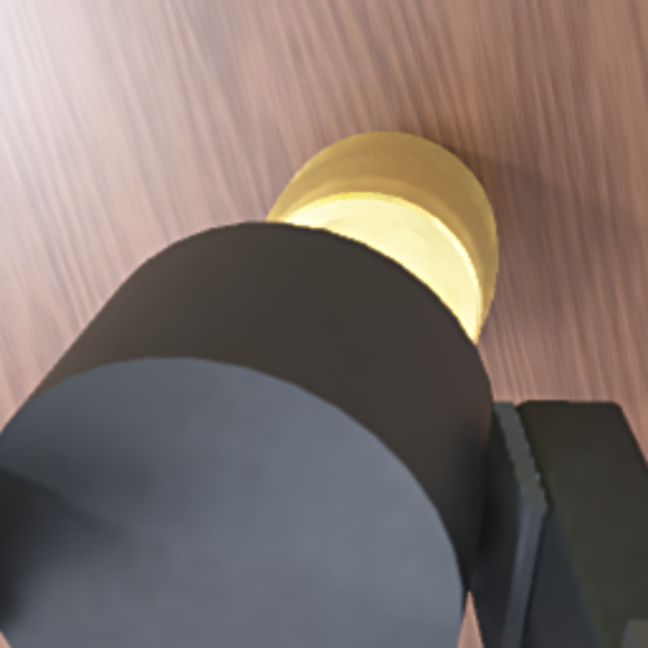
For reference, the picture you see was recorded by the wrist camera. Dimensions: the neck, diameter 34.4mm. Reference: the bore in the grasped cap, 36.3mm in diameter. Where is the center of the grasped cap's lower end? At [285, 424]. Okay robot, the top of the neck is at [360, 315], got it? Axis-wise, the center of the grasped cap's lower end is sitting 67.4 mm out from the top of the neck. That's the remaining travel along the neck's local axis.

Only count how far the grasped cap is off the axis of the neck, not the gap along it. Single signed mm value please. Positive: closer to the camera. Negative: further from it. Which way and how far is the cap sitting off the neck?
8.2
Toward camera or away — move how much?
8.2 mm away from the camera.
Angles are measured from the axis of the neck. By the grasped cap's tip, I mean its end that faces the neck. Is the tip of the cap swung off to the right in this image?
Yes.
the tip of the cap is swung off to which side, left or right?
right
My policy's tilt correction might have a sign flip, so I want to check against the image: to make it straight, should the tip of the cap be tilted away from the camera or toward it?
The tip should be tilted away from the camera.
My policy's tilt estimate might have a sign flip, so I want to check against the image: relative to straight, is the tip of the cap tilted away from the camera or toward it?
The tip is tilted toward the camera.
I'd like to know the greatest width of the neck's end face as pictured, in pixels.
229 px
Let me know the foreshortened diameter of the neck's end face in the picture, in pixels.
222 px
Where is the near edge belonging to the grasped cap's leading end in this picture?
[351, 236]
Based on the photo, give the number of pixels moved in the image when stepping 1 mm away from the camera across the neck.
6.8
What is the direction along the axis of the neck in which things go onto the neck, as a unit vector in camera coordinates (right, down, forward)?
[0.16, -0.45, 0.88]
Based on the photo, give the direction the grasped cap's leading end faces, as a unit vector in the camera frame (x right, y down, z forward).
[0.24, -0.56, 0.79]
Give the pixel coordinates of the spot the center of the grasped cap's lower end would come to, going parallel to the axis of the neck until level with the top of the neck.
[355, 252]
